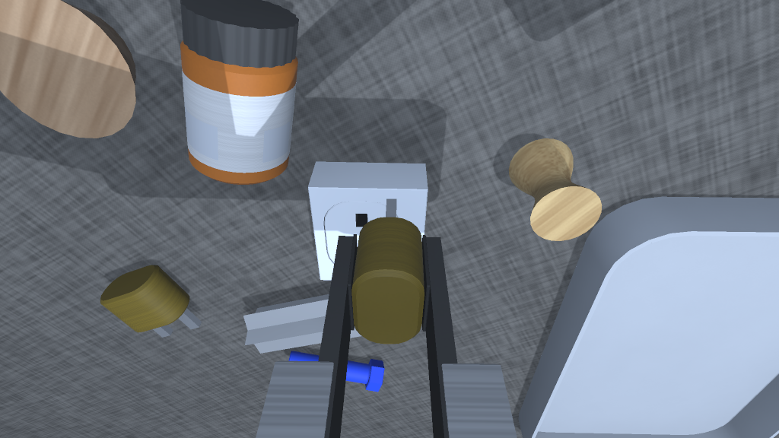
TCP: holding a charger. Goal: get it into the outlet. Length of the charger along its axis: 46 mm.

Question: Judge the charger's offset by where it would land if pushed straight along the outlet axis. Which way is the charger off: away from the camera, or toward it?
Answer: toward
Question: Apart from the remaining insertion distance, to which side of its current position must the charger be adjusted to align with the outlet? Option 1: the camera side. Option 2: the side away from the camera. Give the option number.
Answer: 2
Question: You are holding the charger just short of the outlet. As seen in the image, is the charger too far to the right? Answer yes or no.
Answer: Yes
